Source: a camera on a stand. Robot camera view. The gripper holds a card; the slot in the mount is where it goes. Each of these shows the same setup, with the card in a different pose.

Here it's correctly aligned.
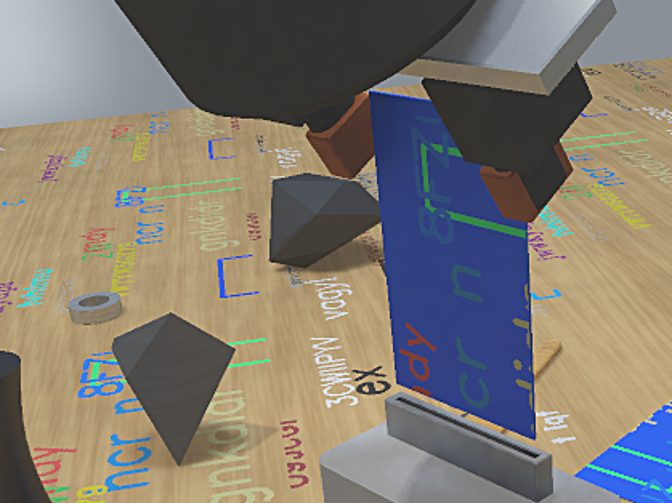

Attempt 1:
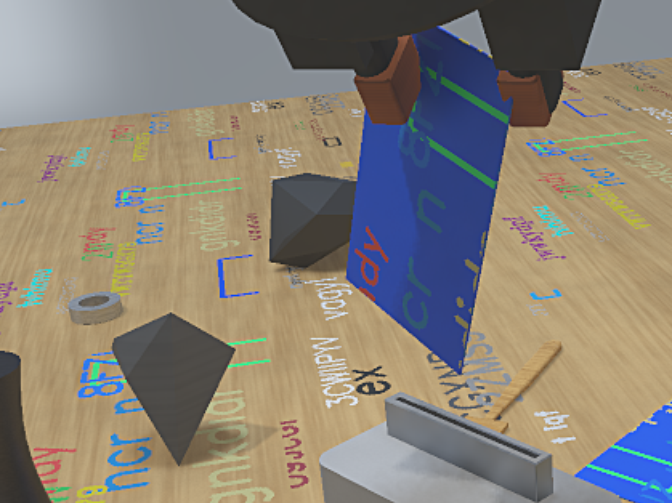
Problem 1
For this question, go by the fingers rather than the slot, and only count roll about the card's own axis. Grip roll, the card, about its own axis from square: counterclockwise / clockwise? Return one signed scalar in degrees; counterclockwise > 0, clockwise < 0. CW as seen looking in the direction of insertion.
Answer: -30
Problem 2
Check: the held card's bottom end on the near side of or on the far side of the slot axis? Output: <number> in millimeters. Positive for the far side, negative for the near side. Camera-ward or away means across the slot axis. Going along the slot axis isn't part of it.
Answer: +16.5
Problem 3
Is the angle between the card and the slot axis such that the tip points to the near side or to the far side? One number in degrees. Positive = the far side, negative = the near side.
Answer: +10
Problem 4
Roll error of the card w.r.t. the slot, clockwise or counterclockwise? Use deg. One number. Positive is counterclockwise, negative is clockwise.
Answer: -5
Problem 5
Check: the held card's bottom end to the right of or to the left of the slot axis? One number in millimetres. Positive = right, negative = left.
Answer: -15.3
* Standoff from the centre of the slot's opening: 24.8 mm

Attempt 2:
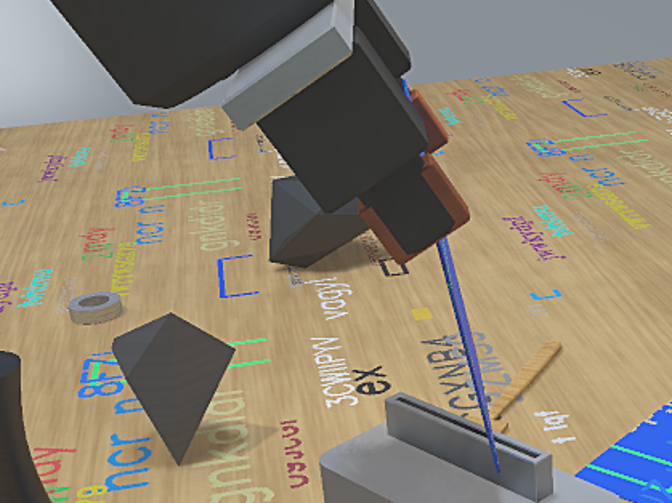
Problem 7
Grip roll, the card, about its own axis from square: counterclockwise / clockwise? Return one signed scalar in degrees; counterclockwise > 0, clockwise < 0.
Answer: -1
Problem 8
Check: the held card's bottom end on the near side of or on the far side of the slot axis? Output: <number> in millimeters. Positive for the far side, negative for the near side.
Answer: -5.8
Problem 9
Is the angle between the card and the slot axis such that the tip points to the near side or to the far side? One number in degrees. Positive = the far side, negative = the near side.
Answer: +11
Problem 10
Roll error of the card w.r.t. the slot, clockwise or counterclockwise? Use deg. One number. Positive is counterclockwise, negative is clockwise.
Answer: -40
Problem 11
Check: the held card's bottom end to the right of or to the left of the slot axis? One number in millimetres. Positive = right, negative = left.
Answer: +6.5
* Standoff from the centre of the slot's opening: 7.6 mm

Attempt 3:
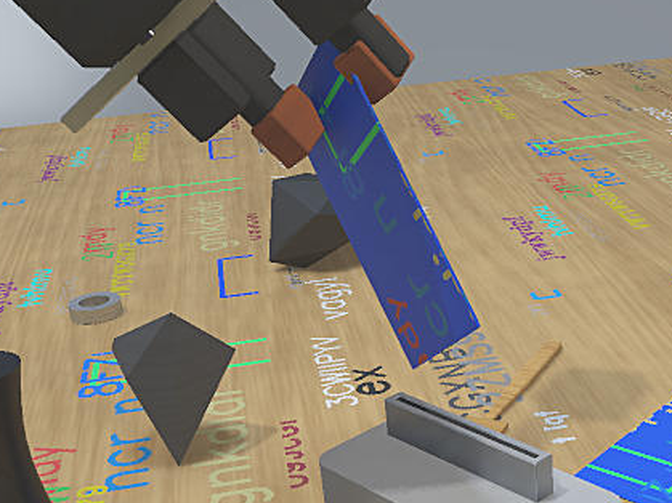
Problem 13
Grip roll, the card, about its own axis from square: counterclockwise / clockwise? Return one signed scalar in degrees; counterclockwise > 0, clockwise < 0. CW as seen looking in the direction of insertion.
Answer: -30
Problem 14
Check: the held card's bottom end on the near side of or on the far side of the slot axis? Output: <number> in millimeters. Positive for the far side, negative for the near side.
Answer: +0.9
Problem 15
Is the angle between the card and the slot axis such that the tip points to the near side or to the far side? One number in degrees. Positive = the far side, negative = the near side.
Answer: -27
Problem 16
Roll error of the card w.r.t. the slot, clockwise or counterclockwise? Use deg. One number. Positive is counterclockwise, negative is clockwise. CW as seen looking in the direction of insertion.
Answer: -15
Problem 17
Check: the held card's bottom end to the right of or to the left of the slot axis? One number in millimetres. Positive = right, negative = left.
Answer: -3.7
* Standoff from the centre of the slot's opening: 22.9 mm
